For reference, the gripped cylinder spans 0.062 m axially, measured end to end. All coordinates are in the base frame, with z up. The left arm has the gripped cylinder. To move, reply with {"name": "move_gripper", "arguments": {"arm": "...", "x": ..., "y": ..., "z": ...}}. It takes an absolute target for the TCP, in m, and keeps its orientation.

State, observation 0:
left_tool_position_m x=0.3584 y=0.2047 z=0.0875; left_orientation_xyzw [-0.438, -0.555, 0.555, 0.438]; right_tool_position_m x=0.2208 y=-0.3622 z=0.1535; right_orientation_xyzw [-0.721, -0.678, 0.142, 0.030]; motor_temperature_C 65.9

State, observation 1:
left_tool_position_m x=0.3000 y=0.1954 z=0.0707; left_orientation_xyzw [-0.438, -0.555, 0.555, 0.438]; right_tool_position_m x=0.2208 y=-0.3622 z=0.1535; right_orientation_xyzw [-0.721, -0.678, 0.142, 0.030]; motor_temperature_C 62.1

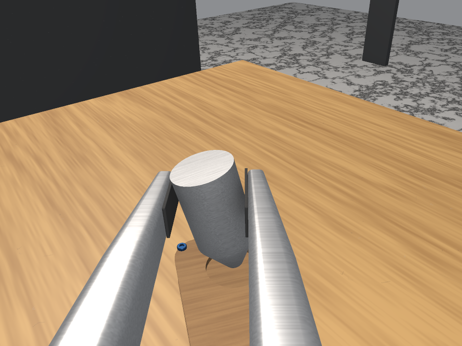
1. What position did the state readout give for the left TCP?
x=0.3000 y=0.1954 z=0.0707
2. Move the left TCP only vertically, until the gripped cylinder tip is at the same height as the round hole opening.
{"name": "move_gripper", "arguments": {"arm": "left", "x": 0.3000, "y": 0.1954, "z": 0.0672}}
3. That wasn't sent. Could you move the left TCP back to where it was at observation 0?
{"name": "move_gripper", "arguments": {"arm": "left", "x": 0.3584, "y": 0.2047, "z": 0.0875}}
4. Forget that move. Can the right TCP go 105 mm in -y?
{"name": "move_gripper", "arguments": {"arm": "right", "x": 0.2208, "y": -0.4672, "z": 0.1535}}
